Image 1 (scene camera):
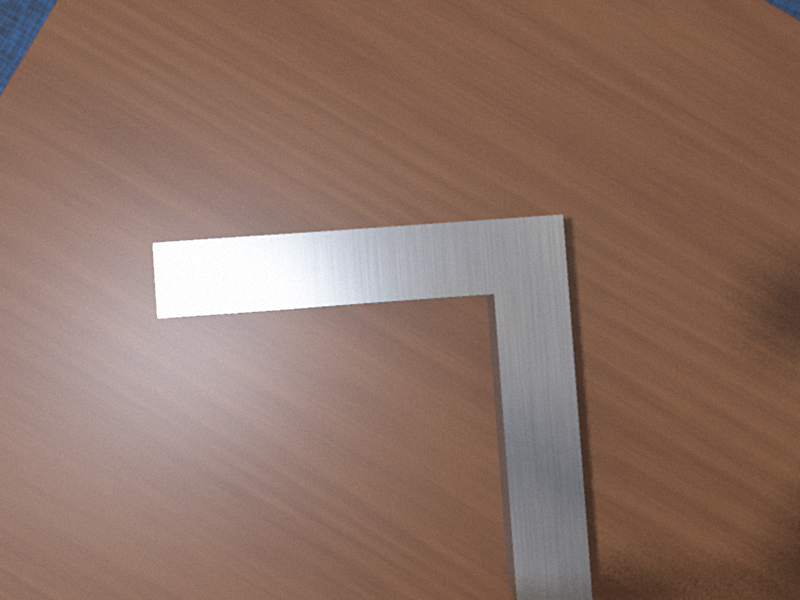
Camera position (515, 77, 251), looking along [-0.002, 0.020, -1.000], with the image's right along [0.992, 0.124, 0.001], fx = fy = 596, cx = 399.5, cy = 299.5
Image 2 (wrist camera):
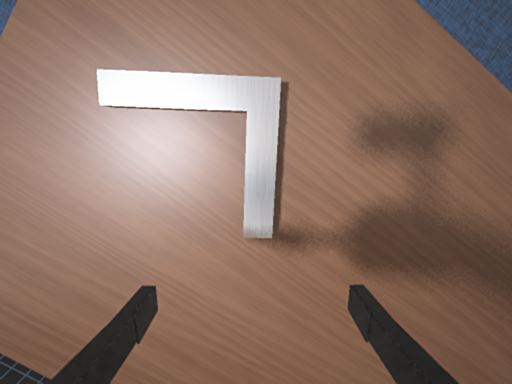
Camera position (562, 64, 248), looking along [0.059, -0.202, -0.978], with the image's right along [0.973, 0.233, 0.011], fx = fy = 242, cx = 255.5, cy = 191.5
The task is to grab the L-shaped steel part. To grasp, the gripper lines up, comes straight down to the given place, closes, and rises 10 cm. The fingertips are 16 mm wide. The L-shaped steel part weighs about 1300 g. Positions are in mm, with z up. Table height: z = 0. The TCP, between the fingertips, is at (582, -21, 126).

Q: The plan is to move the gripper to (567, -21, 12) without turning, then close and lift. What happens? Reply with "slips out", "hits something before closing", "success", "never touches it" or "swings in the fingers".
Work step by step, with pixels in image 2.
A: Open fingertips: (186, 223) and (292, 223)
Their height above the table: 12 mm
Way in: clear.
The fingers overlap it by 8 mm from their tips.
Width at the pads: 31 mm
Once gripped, the pads press on it about 10° from head-on.
Weight: about 1300 g
Center of mass: (222, 130), 98 mm horizontally from the middle of where it's gripped
That's more twist than the pads can resist.
Answer: swings in the fingers

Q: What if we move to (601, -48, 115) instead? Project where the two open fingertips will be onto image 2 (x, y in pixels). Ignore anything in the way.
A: (187, 330) and (357, 329)

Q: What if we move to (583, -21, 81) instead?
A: (181, 260) and (326, 259)
